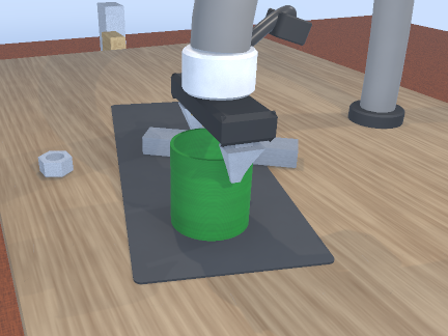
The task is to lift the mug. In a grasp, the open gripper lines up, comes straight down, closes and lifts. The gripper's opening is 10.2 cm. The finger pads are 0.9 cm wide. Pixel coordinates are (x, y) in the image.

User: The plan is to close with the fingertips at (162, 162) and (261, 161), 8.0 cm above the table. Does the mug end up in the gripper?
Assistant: Yes
